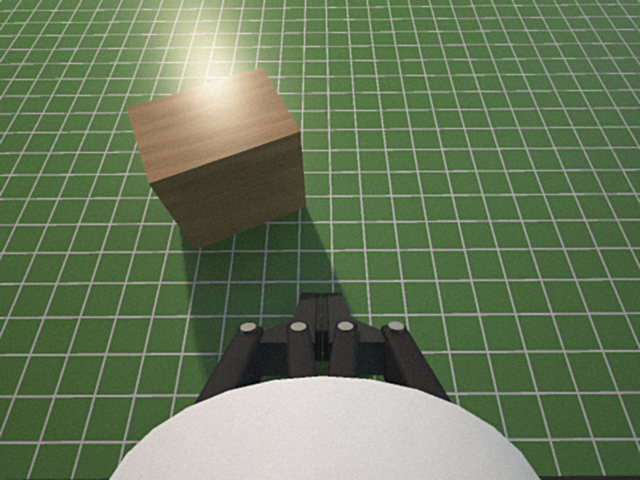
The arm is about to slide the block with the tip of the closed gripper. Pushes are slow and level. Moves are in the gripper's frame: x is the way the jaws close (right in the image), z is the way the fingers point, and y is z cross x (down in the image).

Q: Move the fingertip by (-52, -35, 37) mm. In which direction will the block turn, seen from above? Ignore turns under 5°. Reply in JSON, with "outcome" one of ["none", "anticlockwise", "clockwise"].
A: {"outcome": "clockwise"}
